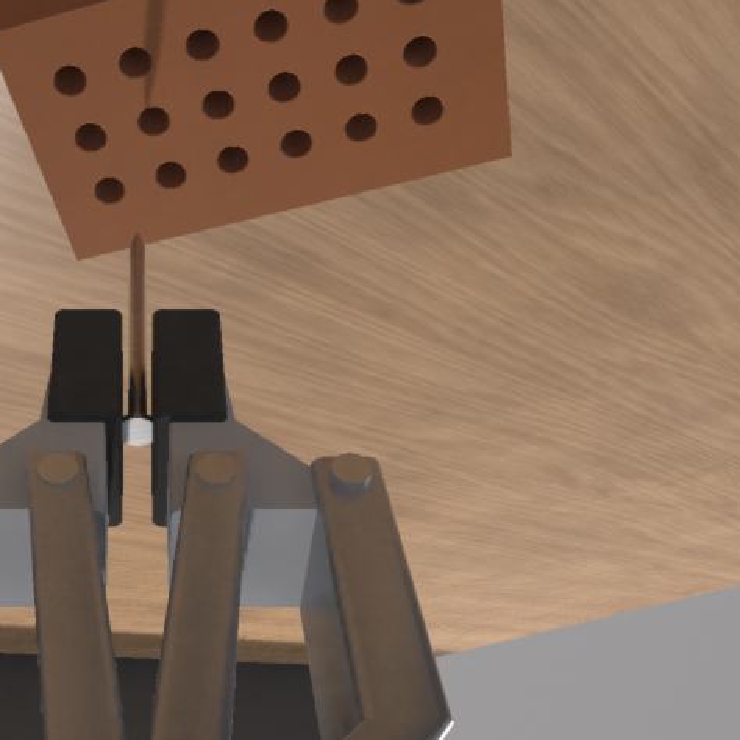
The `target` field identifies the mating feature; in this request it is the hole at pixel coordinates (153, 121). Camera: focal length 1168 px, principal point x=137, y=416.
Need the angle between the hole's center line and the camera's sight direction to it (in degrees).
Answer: 31
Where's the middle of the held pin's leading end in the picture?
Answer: x=137, y=233
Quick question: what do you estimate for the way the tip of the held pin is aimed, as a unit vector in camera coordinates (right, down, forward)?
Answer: [0.00, -0.72, 0.69]
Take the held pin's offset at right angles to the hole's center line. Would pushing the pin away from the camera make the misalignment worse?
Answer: Yes
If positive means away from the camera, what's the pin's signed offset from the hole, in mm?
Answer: +15.5 mm
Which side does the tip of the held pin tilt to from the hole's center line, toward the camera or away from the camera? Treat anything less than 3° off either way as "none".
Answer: none
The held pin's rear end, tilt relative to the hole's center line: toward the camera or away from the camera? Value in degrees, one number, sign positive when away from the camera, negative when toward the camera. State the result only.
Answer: 1
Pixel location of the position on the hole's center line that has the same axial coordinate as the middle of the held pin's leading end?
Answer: x=154, y=144
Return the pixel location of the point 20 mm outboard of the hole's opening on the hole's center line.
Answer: x=157, y=200
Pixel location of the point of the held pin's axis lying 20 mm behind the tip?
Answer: x=137, y=320
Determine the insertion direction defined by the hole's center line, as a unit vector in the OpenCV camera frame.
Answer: [-0.02, -0.71, 0.70]
